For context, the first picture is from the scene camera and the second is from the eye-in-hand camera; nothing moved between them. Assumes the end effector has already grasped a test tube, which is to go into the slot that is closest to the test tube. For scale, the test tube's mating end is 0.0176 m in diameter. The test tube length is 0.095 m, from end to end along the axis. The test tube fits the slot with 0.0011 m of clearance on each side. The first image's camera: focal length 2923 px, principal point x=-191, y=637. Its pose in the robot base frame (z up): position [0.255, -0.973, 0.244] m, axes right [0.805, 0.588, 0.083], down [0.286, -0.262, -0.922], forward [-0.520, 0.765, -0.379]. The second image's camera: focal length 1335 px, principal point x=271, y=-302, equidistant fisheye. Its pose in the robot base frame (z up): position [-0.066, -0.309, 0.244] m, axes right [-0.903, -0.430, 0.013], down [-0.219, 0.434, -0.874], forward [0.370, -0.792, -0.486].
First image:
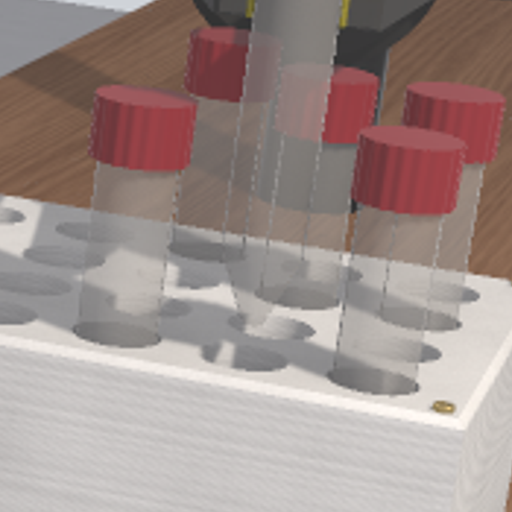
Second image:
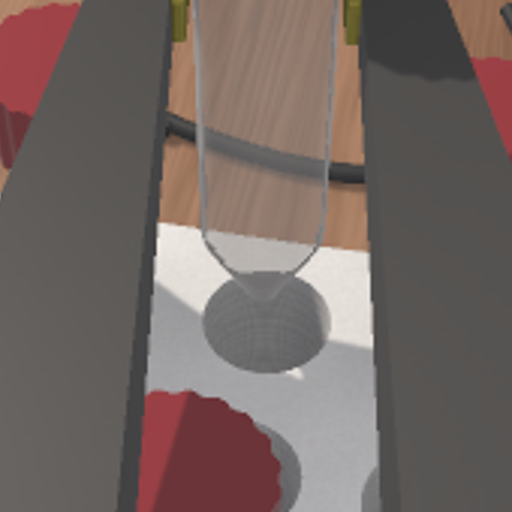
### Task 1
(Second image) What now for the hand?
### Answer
Move the test tube 0.8 mm to the right. Then slide it straight in.
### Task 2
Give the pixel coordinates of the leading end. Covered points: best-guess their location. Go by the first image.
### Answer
x=251, y=324
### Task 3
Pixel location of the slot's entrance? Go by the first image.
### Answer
x=243, y=357
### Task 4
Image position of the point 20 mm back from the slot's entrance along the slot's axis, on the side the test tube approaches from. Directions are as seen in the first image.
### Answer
x=256, y=267
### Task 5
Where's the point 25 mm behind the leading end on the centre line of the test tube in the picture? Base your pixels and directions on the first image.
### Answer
x=268, y=210
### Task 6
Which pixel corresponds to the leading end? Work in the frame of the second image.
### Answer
x=262, y=290
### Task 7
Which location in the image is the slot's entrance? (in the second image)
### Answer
x=266, y=320
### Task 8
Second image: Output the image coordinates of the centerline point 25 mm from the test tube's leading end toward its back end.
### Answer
x=263, y=186
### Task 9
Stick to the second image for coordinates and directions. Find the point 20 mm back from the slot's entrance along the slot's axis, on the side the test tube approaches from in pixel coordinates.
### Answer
x=268, y=244
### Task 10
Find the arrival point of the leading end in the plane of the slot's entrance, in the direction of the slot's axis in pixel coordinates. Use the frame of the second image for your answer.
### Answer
x=261, y=318
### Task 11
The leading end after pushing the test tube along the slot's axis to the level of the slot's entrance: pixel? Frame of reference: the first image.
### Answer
x=246, y=358
